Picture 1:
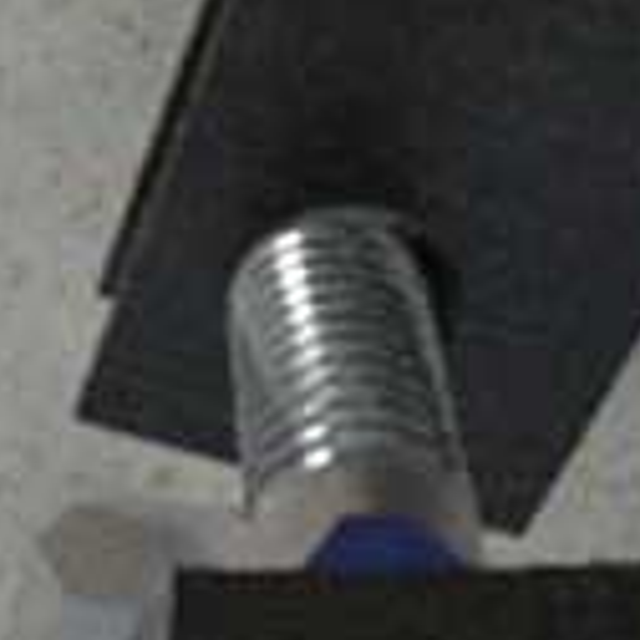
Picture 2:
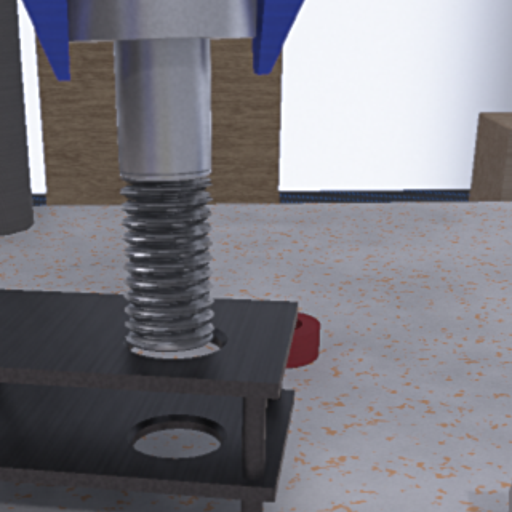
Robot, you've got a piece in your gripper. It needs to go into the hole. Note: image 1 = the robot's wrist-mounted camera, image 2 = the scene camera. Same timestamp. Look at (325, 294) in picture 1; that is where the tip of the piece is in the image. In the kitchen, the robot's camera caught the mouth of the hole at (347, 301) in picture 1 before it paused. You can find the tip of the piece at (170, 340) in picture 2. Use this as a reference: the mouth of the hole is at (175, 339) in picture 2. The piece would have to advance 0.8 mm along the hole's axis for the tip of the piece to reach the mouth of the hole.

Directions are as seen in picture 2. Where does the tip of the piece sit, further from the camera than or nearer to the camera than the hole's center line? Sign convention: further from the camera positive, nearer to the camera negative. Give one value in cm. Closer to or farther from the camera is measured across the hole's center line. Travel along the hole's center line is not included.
-0.25

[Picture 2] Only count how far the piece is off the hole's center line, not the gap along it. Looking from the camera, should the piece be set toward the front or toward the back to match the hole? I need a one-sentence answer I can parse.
It should be set toward the back.

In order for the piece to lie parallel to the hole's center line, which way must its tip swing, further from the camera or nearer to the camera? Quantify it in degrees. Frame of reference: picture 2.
further, 4°
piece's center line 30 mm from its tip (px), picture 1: (355, 489)
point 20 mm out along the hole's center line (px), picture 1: (354, 424)
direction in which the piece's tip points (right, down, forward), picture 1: [-0.07, -0.37, 0.93]
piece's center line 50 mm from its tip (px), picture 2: (163, 105)
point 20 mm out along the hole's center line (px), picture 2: (173, 252)
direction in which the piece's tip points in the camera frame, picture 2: [0.02, 0.93, 0.36]
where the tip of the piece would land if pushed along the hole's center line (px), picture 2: (170, 343)
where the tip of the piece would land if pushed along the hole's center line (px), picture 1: (325, 289)

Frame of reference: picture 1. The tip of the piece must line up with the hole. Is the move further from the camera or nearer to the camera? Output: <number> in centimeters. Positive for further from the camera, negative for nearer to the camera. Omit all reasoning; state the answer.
0.17

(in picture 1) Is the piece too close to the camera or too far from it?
Too close

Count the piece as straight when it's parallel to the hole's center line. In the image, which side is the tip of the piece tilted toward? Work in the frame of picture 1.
Left

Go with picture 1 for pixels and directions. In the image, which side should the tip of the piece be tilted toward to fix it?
Right
